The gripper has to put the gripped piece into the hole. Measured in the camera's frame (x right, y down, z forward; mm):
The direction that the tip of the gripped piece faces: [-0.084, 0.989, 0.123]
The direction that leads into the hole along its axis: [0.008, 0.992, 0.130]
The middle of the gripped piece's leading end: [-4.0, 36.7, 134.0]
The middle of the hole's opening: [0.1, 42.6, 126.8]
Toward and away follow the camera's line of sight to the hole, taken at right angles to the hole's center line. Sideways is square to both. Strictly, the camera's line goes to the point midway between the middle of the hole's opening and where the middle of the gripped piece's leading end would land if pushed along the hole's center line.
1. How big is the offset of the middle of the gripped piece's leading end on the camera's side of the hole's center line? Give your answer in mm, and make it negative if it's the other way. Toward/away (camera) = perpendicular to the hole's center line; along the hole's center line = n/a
-8.0
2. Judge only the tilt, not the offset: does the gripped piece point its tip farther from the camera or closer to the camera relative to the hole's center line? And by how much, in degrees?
0°
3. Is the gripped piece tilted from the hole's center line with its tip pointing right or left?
Left
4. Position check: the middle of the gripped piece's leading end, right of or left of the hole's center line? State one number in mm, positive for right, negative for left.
-3.9
